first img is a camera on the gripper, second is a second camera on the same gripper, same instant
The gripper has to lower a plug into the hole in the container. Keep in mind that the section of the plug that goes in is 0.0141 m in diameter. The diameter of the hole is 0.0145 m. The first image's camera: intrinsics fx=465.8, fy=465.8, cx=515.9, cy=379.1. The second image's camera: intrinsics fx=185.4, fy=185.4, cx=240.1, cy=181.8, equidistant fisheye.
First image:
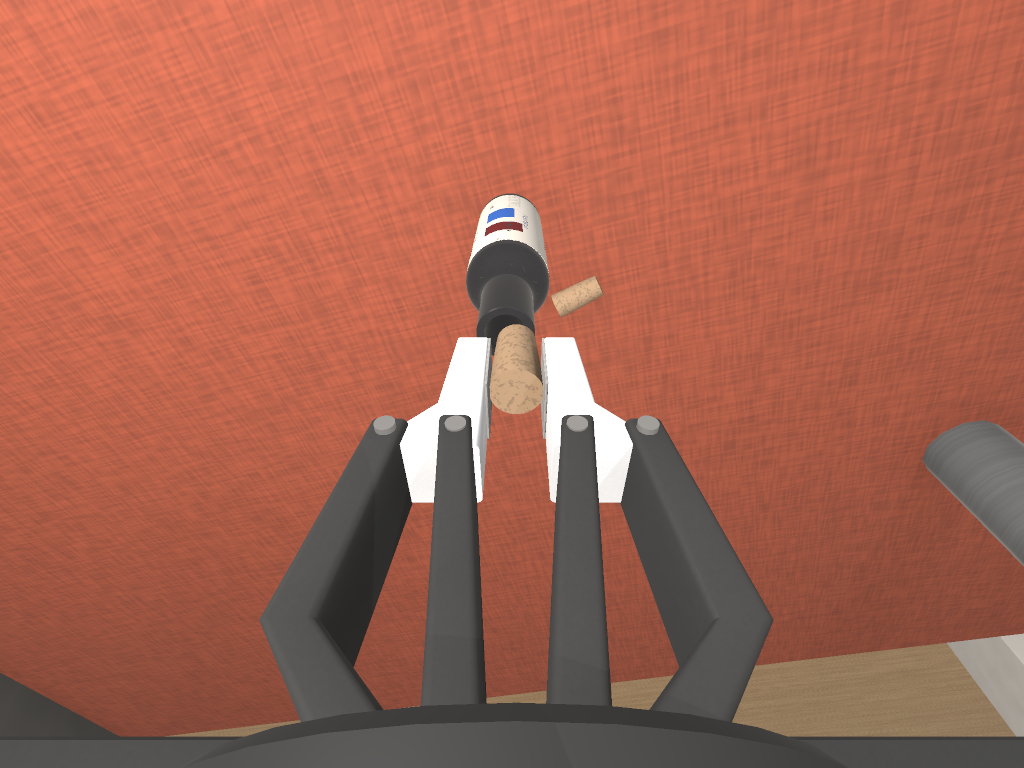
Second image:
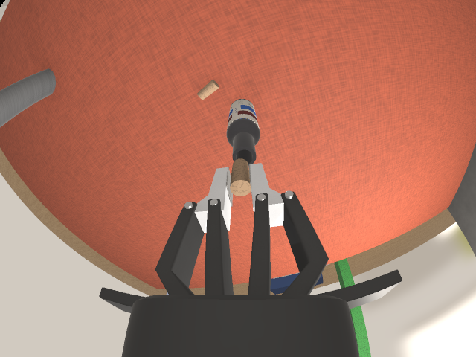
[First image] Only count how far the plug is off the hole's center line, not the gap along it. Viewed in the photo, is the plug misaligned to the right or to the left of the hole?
Right
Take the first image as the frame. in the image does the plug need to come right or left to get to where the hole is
left
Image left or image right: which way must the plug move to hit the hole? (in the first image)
Image left
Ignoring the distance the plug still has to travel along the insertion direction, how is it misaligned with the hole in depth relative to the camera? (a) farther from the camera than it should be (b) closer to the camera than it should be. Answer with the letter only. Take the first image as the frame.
b
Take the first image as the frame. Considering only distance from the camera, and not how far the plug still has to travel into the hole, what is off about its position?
It is too close to the camera
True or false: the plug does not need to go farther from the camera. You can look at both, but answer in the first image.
False
